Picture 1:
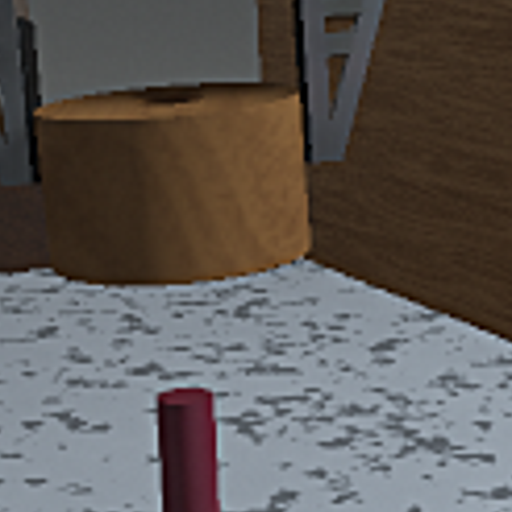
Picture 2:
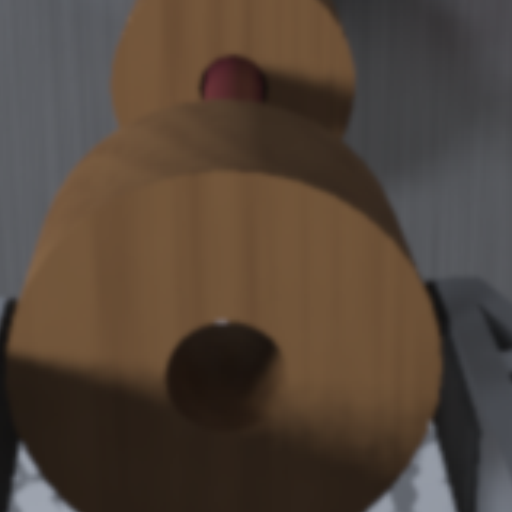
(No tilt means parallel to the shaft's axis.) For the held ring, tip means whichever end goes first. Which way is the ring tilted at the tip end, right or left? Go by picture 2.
Left
